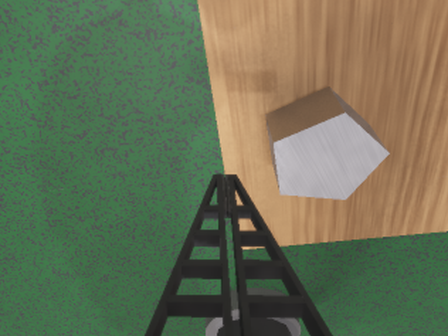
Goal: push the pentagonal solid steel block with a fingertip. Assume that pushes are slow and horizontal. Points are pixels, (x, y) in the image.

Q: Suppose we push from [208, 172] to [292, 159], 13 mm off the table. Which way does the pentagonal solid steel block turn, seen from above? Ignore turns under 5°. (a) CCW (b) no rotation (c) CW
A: a
